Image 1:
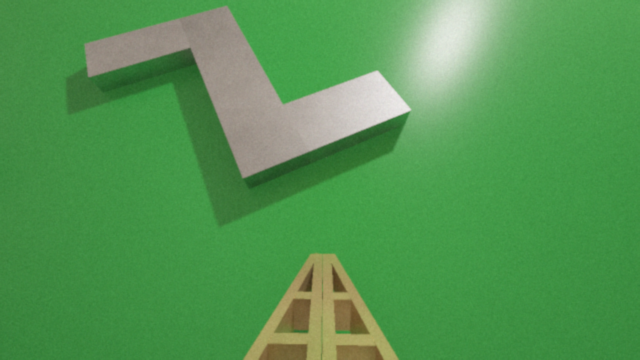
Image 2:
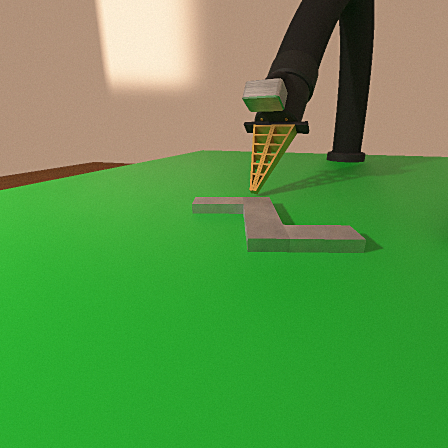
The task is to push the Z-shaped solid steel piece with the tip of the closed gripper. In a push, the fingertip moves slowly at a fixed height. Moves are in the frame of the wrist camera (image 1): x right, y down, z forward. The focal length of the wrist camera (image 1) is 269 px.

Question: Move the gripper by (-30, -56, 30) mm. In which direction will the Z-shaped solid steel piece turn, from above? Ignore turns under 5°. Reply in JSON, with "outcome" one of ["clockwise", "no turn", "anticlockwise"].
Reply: {"outcome": "no turn"}
